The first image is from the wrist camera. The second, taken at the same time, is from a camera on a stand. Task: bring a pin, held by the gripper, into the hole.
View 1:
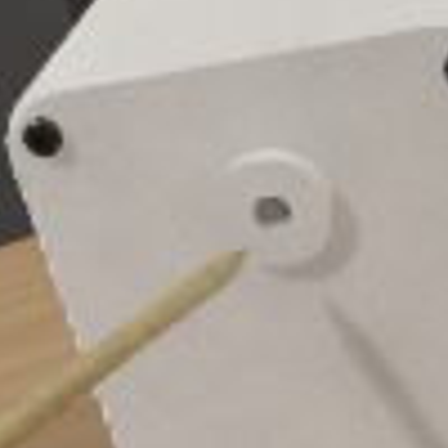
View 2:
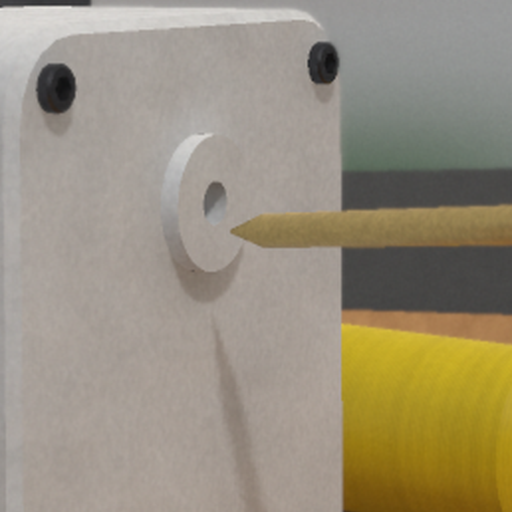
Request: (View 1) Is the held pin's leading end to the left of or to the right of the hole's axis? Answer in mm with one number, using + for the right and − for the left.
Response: -0.7
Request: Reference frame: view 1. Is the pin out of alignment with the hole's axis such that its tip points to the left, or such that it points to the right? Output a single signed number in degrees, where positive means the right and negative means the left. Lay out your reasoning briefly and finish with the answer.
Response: Tip at (248,249)
30 mm back along its center line: (74,381)
If it were straight, that would be at (172,414)
The difference has a component of 103.8 px to the left
At about 10.8 px/mm, that's 103.8 / 10.8 = 9.6 mm
Its tail end leans asin(9.6 / 30) = 19° that way, so its tip points to the right
So: +19
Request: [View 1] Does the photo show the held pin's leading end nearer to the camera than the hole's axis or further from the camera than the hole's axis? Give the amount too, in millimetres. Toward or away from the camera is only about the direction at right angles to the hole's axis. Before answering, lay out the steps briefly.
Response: View 1: tip at (248,249), hole at (272,213)
View 2: tip at (231,231), hole at (215,203)
Let g be the gap along the axis, d the offset away from view 1's camera, and s the offset to the right in view 1
s ≈ -0.7 mm
In view 1 it looks 4.4 mm out along the axis: 0.52 g + 0.85 d = 4.4
In view 2 it looks 1.7 mm out along the axis: 0.85 g - 0.25 d + 0.46 s = 1.7
Solving: g = 3.3 mm, d = 3.2 mm
So: 3.2 mm further
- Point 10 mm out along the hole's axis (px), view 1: (250,261)
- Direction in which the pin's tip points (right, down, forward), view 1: [0.59, -0.52, 0.62]
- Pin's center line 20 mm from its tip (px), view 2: (387,228)
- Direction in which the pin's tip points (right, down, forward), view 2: [-0.51, 0.09, 0.85]
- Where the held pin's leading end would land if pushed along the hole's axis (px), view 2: (201,229)
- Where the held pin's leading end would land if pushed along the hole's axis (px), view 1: (255,234)
